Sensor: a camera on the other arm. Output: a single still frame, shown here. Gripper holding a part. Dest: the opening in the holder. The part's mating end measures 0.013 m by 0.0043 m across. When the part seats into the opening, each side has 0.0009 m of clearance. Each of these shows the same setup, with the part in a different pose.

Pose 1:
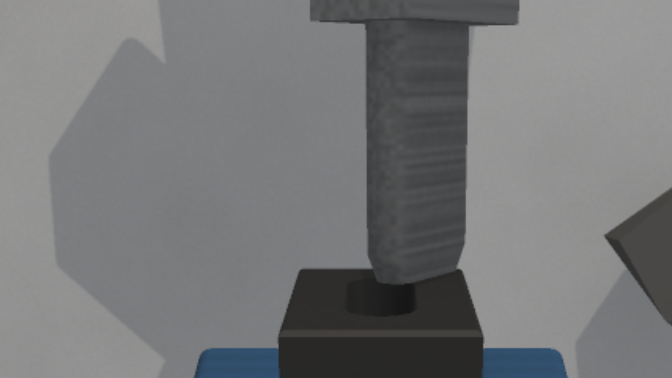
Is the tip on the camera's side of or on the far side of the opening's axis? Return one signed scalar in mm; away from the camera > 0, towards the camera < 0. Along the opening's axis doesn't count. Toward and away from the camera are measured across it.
7
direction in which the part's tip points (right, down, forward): [0.00, 0.95, 0.31]

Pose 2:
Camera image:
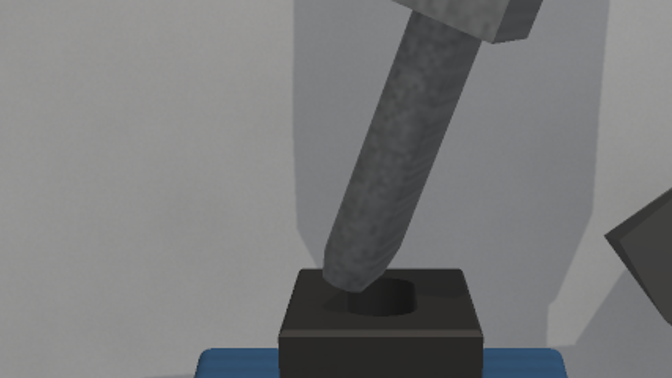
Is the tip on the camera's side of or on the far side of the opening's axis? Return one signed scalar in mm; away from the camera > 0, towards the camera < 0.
-2
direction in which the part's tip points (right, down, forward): [-0.36, 0.84, 0.41]

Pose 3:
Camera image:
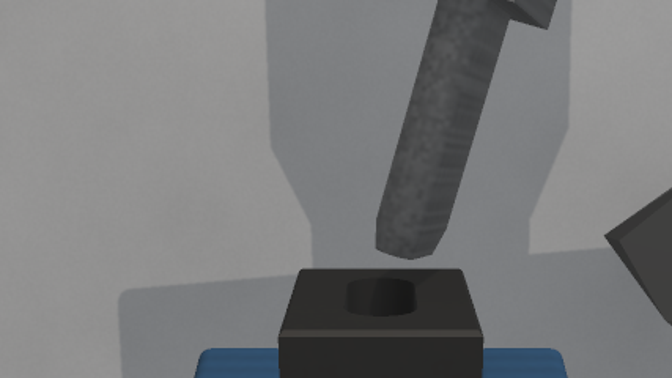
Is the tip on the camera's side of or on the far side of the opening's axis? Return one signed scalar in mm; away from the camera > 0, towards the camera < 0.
5
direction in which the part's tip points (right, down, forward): [-0.28, 0.91, 0.30]

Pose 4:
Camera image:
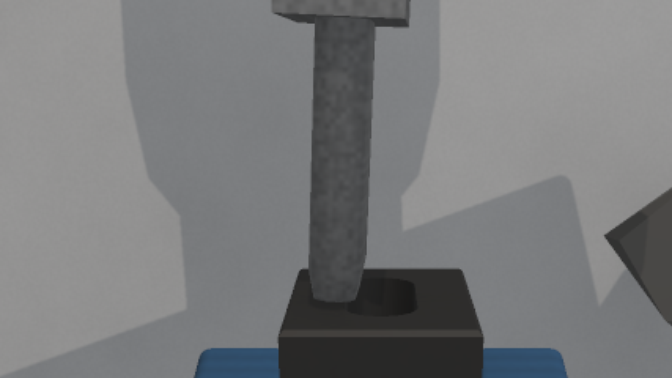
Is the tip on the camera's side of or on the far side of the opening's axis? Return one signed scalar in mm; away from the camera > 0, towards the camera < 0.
0
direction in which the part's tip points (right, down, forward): [-0.04, 0.95, 0.31]
